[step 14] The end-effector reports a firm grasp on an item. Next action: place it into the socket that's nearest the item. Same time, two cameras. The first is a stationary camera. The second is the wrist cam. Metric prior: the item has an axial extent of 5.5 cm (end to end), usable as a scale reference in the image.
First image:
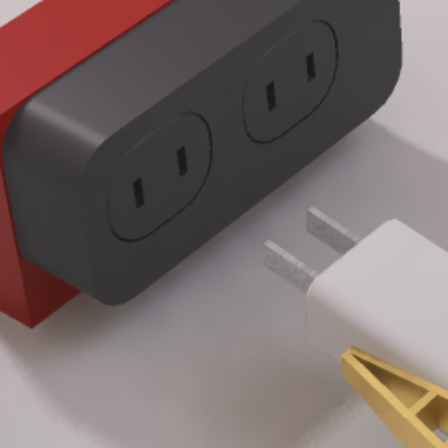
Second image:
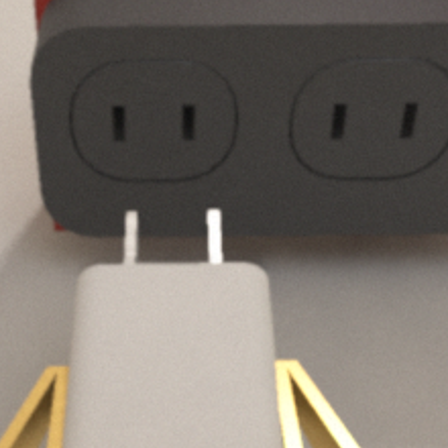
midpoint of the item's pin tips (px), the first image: (285, 233)
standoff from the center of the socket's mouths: 0.0317 m

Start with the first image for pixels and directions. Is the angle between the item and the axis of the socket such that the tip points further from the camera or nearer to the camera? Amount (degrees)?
5.6° nearer
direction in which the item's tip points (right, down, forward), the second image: [0.01, -0.75, 0.67]
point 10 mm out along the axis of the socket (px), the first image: (196, 195)
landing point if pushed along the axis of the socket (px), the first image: (171, 174)
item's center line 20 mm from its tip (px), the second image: (172, 317)

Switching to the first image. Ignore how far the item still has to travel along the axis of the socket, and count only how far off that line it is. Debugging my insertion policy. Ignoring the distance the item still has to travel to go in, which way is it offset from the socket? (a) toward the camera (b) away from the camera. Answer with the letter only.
b

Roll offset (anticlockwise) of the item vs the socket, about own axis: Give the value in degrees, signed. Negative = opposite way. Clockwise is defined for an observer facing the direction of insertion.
+1.1
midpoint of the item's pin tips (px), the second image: (172, 225)

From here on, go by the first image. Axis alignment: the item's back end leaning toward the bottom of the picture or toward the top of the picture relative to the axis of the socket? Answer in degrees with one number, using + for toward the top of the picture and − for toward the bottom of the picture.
-5.8

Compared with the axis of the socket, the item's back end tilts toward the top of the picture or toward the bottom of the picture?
down
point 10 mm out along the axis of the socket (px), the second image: (153, 150)
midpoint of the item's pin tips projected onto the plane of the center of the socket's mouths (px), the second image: (169, 128)
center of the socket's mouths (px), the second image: (153, 123)
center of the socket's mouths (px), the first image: (160, 177)
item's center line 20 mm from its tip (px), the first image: (360, 284)
